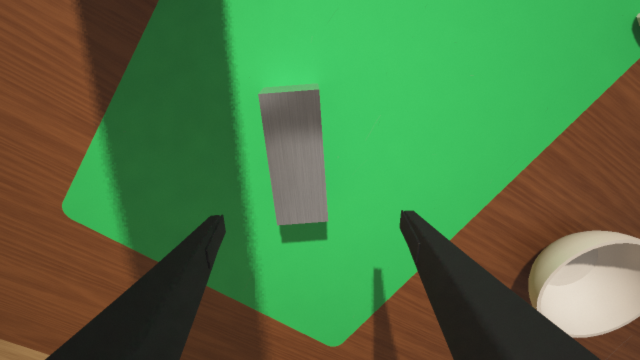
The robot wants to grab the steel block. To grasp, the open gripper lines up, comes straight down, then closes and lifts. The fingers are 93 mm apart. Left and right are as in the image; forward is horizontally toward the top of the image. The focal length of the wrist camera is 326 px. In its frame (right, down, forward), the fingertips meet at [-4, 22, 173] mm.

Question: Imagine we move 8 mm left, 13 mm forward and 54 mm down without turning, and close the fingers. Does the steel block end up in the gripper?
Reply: Yes.

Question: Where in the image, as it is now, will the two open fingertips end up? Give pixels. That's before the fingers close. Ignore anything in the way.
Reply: [228, 162] and [369, 159]

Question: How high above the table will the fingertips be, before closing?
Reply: 21 mm
